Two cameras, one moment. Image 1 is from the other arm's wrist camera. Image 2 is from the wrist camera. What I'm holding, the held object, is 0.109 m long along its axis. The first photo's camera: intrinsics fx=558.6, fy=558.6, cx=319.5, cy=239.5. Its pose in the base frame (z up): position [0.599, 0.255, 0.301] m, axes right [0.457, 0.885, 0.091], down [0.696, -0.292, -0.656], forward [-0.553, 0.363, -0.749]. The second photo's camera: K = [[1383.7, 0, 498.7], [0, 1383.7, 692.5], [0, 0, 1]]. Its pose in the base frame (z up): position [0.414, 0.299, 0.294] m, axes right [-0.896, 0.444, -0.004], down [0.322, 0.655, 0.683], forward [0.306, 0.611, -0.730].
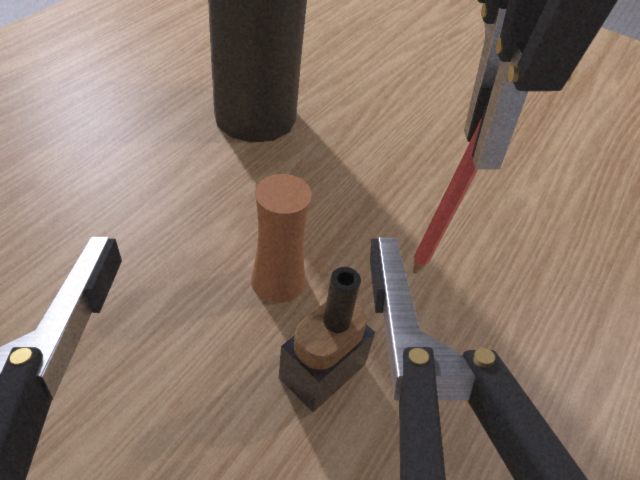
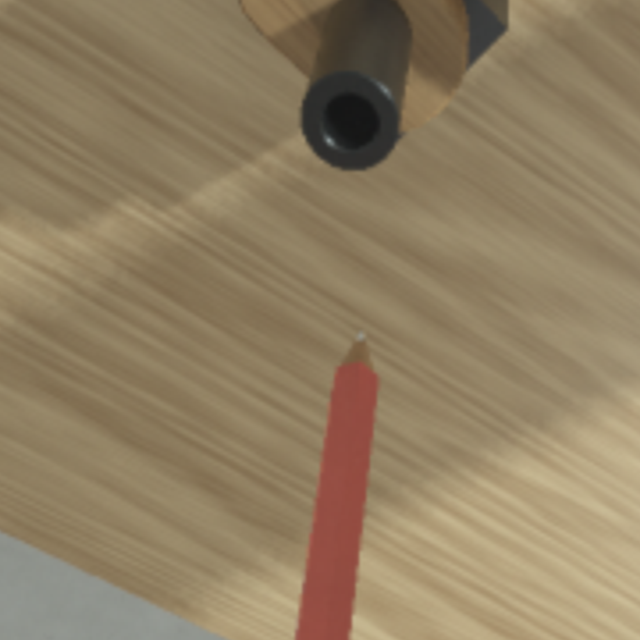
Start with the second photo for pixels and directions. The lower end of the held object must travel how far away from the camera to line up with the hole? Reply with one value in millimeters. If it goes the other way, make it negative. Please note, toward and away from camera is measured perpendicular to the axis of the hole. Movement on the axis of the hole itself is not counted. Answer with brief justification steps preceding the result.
The second photo: leading end at [361, 333], hole at [349, 123]
The first photo: leading end at [412, 276], hole at [346, 278]
Let g be the gap along the axis, d the offset away from the second photo's camera, and s the offset to the right in the second photo
s ≈ 7.4 mm
In the second photo it looks 29.9 mm out along the axis: 0.37 g + 0.93 d - 0.04 s = 29.9
In the first photo it looks 7.6 mm out along the axis: 0.62 g - 0.02 d + 0.79 s = 7.6
Solving: g = 3.8 mm, d = 30.9 mm
Answer: -30.9
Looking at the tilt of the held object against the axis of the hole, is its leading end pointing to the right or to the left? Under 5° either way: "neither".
neither
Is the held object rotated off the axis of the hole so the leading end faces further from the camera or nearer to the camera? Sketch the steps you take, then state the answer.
If it were straight, the held object would be seen about 29° from end-on
It's seen about 34° from end-on
Its back end leans 34 - 29 = 5° further from the camera, so its leading end points nearer to the camera
Answer: Nearer
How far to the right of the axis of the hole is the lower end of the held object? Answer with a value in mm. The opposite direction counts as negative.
7.4
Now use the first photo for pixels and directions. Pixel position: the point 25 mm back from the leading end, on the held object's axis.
[430, 242]
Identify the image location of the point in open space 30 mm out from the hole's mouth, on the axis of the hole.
[354, 236]
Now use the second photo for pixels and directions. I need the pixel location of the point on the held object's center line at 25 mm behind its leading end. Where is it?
[349, 430]
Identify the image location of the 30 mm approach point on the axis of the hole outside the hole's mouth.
[330, 210]
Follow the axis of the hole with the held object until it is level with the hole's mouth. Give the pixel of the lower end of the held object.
[363, 321]
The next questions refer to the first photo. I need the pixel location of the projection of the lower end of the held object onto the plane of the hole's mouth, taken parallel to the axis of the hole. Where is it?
[411, 281]
